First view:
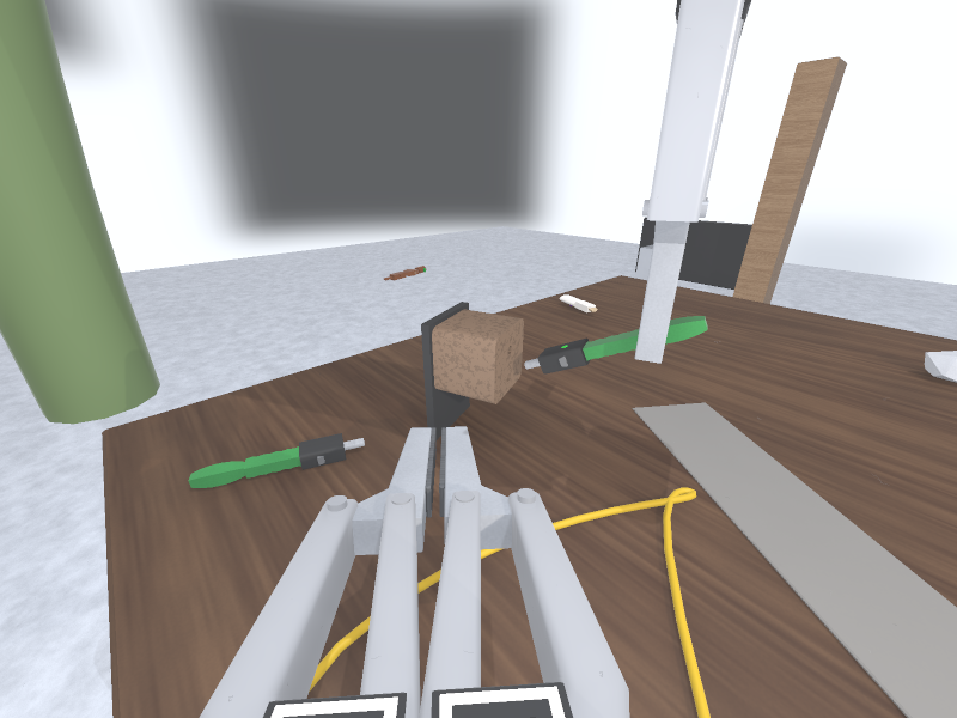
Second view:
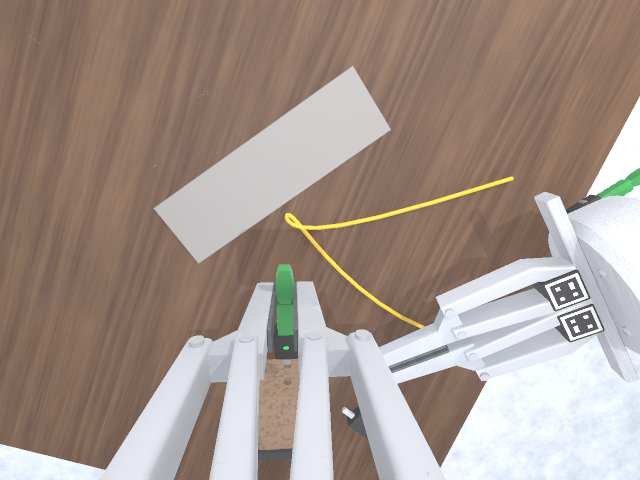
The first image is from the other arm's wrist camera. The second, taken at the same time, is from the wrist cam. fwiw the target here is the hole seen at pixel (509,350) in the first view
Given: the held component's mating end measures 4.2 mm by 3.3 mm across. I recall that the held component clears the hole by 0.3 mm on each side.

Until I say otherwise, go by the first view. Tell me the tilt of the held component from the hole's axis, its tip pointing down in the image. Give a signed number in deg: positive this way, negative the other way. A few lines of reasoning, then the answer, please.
Tip at (526, 365)
50 mm back along its center line: (637, 339)
If it were straight, that would be at (641, 389)
The difference has a component of 47.7 px up in the image
At about 2.49 px/mm, that's 47.7 / 2.49 = 19.2 mm
Its tail end leans asin(19.2 / 50) = 23° that way, so its tip points down in the image
So: 23
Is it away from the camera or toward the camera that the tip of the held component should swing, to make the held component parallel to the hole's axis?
toward
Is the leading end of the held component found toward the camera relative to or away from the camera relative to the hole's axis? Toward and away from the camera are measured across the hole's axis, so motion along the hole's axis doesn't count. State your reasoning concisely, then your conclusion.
The first view: tip at (526, 365), hole at (509, 350)
The second view: tip at (286, 361), hole at (287, 382)
Let g be the gap along the axis, d the offset away from the first view's camera, and s the offset downward in the first view
s ≈ 5.2 mm
In the first view it looks 9.0 mm out along the axis: 0.94 g + 0.34 d = 9.0
In the second view it looks 0.1 mm across the axis (right is positive): -0.88 d + 0.48 s = 0.1
Solving: g = 8.6 mm, d = 2.7 mm
So: away
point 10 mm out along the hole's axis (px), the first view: (530, 354)
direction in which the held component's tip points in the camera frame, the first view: [-0.79, 0.22, 0.57]
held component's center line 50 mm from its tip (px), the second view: (285, 304)
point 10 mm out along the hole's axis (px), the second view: (286, 365)
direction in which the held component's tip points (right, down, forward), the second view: [-0.03, 0.80, 0.60]
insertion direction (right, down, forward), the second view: [0.01, 0.98, 0.19]
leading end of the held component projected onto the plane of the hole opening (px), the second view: (287, 375)
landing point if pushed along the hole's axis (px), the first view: (509, 361)
